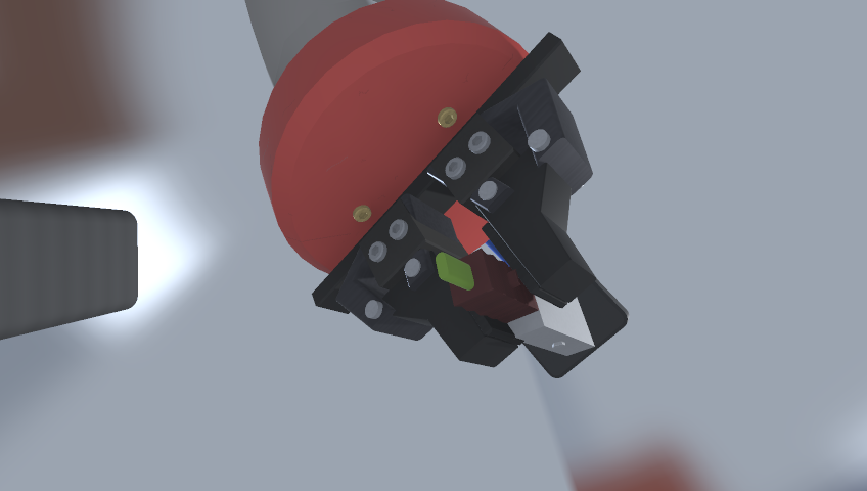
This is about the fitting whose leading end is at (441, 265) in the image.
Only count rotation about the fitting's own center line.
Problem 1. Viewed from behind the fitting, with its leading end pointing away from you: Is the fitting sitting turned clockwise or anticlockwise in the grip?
Anticlockwise
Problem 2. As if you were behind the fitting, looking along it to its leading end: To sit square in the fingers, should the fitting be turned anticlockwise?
No
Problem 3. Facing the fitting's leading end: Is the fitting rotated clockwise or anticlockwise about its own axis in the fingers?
Clockwise
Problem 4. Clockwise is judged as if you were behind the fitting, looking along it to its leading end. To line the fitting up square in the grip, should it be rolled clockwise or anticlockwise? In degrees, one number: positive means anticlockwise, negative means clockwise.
-19.5
